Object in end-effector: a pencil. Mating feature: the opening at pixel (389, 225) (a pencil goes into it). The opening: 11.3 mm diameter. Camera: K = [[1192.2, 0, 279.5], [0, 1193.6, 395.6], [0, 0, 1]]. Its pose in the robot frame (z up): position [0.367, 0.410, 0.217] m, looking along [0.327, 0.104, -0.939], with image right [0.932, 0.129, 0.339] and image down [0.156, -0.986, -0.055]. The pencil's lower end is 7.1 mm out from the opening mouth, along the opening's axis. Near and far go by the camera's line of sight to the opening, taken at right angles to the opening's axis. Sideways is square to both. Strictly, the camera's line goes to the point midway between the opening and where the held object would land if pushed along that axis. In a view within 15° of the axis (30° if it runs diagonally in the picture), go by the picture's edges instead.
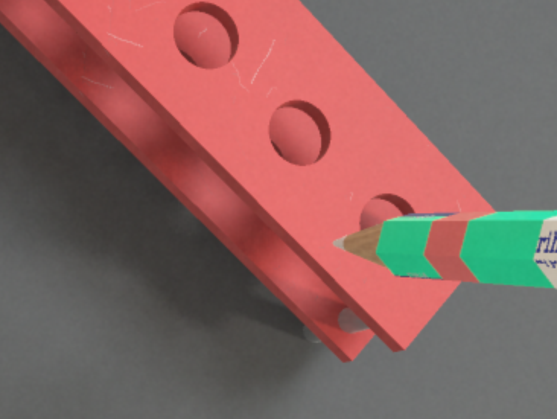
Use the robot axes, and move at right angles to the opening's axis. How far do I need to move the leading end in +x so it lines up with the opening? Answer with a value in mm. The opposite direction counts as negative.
+12
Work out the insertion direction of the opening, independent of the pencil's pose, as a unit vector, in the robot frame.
[0.00, 0.00, -1.00]
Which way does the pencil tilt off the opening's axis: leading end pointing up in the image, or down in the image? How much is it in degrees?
up, 12°
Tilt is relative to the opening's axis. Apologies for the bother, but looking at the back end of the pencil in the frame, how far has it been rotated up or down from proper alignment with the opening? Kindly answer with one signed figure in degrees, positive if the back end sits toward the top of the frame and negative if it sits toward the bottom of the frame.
-12°
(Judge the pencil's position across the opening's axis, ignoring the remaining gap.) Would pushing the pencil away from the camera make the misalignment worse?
No
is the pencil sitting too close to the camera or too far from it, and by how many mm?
too close to the camera, 14 mm
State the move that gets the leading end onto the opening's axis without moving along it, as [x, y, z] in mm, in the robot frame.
[12.2, 6.9, 0.0]
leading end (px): (335, 243)
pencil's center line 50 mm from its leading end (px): (518, 248)
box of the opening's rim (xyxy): [359, 193, 418, 257]
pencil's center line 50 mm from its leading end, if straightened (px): (489, 172)
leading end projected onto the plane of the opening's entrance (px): (319, 250)
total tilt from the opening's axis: 12°
